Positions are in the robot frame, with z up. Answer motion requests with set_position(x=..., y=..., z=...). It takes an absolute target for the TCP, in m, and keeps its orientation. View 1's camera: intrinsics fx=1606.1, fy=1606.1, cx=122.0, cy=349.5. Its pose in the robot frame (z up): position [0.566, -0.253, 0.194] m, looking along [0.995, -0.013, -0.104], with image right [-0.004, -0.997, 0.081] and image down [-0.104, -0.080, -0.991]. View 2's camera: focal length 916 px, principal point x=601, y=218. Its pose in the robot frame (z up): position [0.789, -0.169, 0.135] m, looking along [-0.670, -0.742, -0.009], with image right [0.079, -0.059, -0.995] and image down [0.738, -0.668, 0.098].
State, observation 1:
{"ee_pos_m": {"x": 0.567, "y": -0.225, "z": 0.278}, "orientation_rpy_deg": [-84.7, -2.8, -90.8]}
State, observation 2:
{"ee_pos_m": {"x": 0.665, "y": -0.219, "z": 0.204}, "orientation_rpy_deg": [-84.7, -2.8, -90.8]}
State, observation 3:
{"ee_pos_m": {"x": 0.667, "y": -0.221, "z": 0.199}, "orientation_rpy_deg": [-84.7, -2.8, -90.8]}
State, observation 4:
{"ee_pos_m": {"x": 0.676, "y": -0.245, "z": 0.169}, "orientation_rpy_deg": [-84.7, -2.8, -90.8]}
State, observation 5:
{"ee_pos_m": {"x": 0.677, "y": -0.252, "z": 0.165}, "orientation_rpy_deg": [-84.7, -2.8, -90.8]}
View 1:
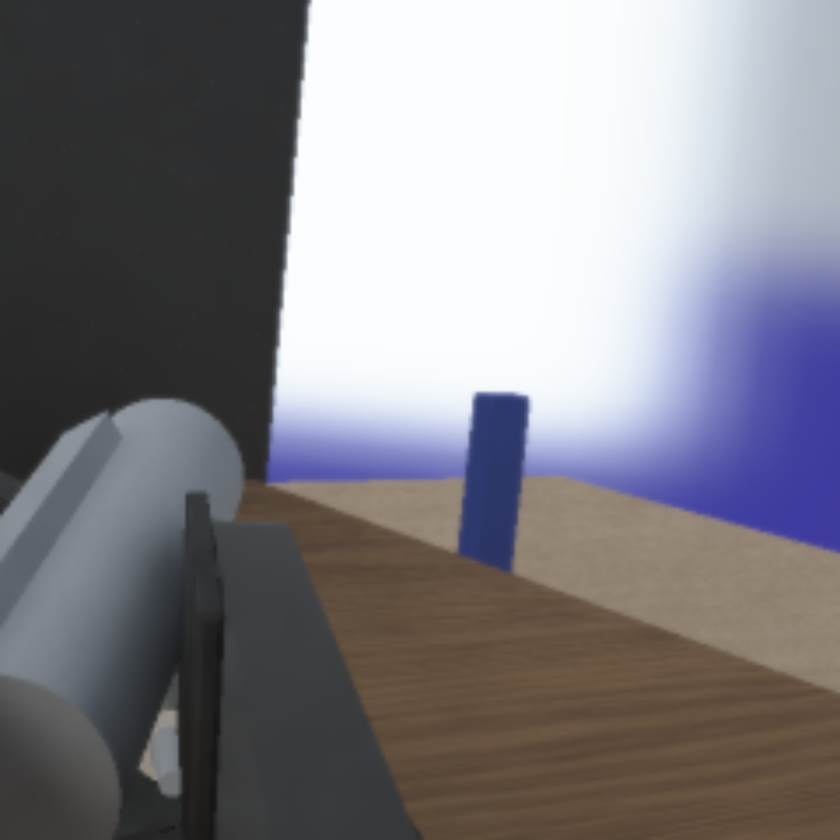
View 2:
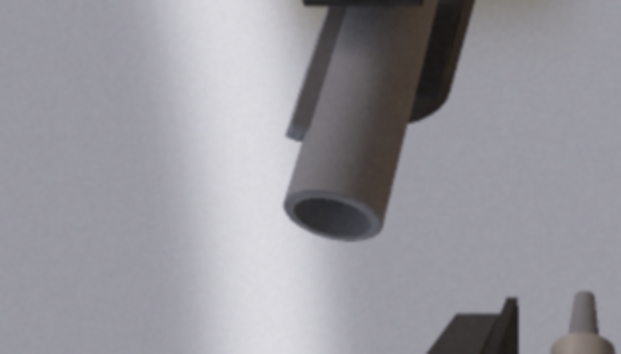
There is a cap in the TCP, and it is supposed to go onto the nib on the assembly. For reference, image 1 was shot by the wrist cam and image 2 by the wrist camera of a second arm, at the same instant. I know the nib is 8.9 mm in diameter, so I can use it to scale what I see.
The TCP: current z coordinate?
0.165
